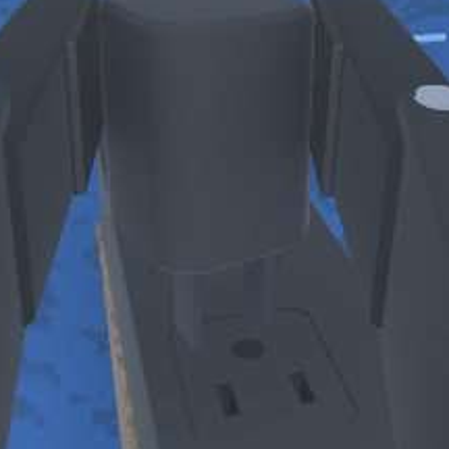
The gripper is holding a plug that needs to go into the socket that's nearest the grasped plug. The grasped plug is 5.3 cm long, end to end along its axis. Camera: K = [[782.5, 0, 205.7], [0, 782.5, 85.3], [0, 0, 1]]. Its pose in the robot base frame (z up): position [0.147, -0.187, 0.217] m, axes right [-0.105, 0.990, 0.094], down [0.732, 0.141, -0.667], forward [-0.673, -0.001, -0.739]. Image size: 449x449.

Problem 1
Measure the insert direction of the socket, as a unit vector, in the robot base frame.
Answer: [0.43, 0.13, -0.89]

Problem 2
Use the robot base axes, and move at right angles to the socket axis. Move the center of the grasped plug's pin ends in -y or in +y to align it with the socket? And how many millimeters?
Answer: 8.3 mm +y

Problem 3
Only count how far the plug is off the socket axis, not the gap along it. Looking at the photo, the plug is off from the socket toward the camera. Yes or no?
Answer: No

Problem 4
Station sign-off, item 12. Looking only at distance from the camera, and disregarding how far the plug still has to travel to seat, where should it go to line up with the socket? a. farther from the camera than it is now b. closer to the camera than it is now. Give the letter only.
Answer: b

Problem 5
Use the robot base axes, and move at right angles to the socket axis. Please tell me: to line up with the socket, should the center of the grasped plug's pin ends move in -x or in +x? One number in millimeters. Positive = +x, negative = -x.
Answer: 0.3

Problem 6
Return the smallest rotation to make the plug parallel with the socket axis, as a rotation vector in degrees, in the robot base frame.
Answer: [-1, 3, 0]

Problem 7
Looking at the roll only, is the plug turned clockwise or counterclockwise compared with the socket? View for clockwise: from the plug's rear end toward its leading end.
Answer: counterclockwise

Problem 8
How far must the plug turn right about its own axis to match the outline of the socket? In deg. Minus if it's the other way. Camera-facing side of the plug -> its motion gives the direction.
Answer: -17

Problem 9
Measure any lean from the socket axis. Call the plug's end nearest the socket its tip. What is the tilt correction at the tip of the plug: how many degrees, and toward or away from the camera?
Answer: 3° away from the camera
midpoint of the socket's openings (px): (256, 369)
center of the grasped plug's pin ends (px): (207, 309)
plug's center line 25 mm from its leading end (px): (205, 173)
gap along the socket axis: 11.3 mm
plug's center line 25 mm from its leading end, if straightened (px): (207, 177)
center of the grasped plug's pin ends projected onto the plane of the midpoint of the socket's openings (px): (208, 364)
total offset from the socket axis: 8.4 mm
